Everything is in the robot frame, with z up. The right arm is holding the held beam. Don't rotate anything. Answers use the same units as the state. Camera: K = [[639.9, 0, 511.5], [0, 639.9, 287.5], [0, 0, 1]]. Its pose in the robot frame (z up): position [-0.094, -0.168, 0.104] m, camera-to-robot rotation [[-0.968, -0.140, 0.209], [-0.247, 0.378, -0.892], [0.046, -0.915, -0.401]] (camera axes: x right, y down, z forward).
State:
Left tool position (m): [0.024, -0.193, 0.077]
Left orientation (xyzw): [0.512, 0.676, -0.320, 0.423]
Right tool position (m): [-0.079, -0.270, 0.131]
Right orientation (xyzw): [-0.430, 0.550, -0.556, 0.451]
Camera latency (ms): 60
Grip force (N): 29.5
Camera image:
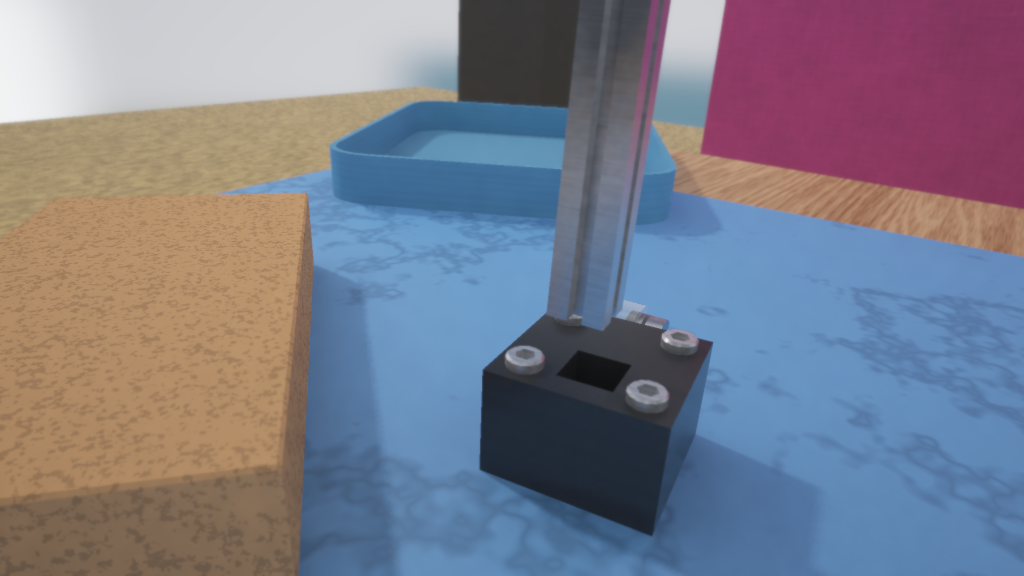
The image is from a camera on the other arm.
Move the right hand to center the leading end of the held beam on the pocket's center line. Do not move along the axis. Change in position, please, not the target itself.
[-0.003, 0.000, 0.000]
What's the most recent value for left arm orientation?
[0.512, 0.676, -0.320, 0.423]
